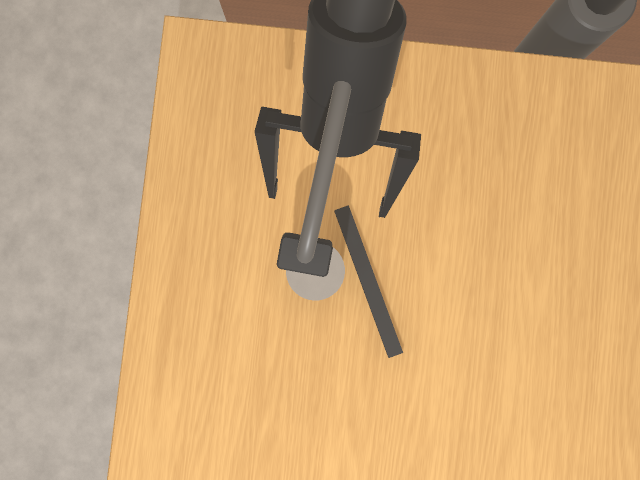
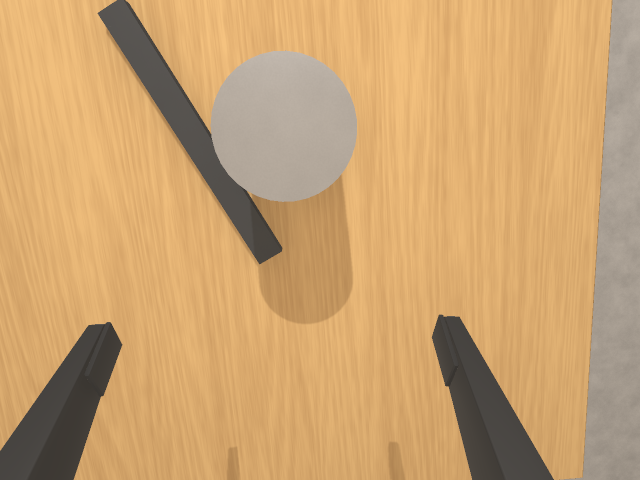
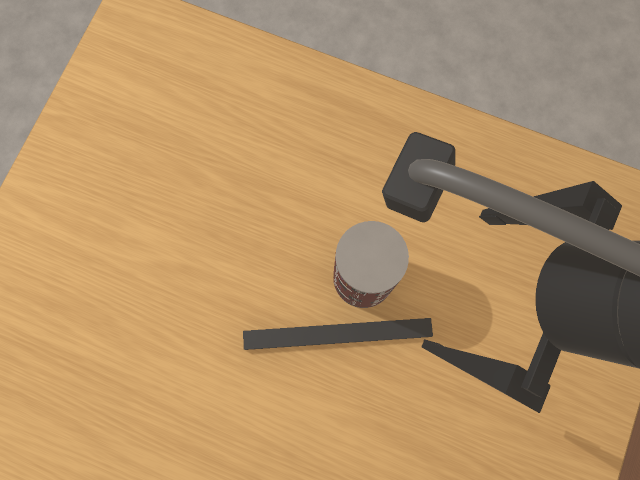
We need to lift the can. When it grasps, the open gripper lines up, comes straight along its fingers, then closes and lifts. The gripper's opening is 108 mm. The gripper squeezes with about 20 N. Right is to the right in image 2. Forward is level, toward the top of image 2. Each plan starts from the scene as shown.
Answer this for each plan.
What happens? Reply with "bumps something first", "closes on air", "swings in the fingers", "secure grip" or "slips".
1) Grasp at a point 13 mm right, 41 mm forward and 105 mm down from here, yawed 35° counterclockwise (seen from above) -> slips
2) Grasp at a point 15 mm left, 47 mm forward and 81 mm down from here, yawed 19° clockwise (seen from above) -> slips
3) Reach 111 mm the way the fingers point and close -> secure grip
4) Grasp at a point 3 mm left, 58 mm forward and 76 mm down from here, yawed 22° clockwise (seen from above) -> secure grip
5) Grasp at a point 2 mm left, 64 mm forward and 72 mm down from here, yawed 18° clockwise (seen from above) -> secure grip
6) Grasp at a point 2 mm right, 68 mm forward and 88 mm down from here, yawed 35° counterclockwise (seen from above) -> secure grip
